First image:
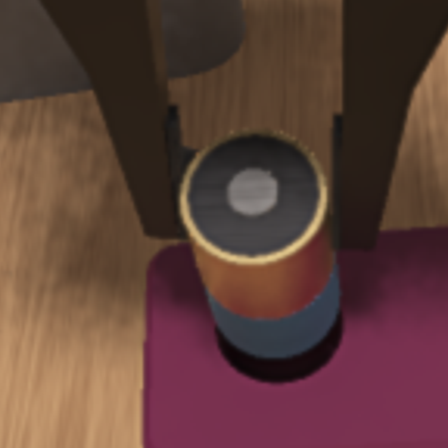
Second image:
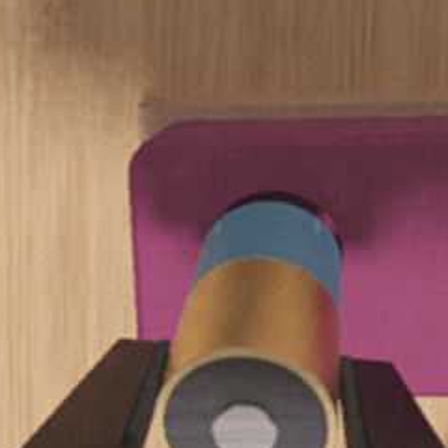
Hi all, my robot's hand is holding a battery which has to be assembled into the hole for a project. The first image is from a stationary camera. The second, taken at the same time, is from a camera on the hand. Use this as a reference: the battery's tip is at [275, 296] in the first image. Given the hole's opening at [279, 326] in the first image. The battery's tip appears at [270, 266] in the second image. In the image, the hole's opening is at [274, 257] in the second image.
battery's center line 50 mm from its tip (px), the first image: [253, 194]
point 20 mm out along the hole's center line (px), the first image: [271, 272]
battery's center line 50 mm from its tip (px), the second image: [245, 428]
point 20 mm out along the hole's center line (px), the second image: [266, 286]
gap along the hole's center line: 9.9 mm
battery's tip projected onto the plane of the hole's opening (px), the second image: [274, 252]
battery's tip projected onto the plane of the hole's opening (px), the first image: [279, 322]
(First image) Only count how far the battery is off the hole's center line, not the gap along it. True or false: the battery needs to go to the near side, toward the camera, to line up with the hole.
True
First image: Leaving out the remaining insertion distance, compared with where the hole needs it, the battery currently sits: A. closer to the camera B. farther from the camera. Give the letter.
B
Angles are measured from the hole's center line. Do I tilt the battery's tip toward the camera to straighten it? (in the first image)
Yes.
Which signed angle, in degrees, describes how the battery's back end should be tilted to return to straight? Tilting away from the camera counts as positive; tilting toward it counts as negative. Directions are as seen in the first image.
+12°
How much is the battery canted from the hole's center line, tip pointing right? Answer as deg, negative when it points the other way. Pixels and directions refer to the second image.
-3
